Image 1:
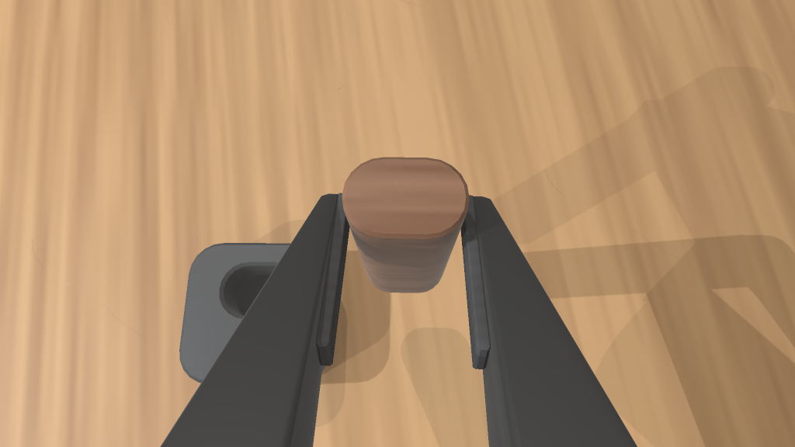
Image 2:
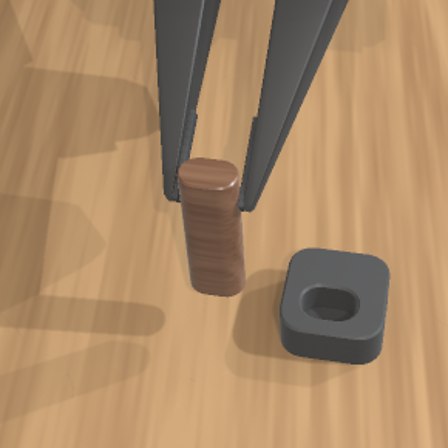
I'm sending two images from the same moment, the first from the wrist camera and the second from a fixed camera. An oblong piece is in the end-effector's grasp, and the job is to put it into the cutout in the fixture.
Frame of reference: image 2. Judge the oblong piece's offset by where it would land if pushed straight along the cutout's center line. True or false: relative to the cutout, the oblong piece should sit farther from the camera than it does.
False

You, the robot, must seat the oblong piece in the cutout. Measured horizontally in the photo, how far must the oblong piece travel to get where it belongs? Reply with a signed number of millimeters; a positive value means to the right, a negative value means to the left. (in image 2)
+37.6 mm

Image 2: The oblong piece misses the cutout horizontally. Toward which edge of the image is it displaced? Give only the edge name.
left
